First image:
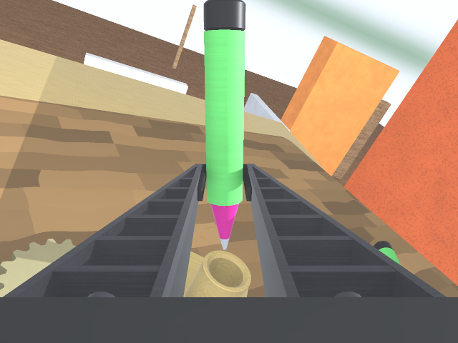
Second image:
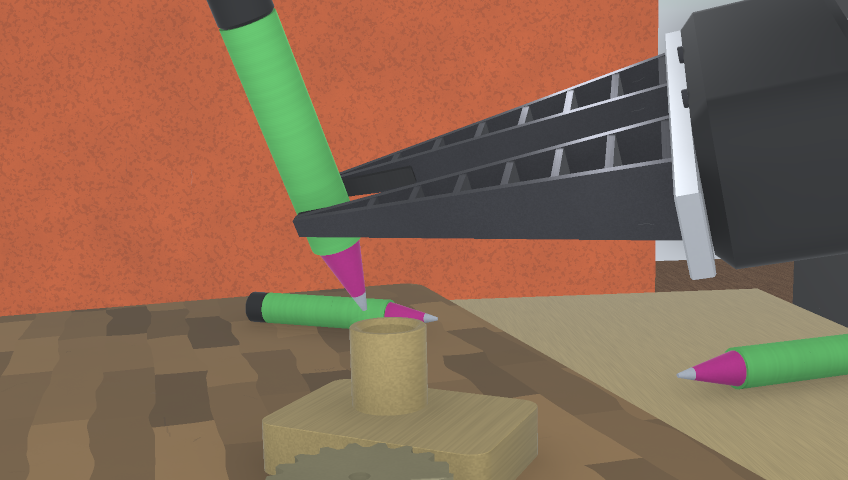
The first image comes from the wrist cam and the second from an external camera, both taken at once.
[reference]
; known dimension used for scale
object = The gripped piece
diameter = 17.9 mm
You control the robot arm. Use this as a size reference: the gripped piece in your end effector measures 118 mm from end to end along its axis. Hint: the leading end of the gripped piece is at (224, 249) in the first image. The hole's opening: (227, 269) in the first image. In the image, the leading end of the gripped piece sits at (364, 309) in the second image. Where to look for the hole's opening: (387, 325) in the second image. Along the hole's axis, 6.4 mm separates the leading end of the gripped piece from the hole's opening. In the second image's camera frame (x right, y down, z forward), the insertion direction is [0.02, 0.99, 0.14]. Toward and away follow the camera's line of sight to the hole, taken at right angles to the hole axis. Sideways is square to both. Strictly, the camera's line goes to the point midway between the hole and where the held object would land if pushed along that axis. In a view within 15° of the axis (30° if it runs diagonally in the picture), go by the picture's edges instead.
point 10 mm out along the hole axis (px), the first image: (235, 255)
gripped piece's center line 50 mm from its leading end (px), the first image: (224, 156)
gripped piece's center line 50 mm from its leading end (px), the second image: (314, 184)
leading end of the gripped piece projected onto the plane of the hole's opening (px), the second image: (365, 327)
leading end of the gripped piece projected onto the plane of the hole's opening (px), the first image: (219, 257)
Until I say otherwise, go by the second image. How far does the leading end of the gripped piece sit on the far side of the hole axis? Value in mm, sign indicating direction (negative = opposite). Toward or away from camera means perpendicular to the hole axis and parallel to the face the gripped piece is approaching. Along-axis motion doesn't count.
-2
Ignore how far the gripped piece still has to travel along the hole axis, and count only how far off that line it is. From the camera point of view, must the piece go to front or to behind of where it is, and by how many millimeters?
To behind, 2 mm
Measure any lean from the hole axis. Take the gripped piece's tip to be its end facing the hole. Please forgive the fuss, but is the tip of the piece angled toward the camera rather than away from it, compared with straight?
No
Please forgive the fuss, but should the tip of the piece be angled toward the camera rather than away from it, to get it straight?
Yes
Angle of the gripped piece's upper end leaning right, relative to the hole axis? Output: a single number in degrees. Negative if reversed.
-17
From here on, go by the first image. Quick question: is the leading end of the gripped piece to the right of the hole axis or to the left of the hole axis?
left
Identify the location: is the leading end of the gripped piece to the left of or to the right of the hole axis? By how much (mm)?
left, 7 mm
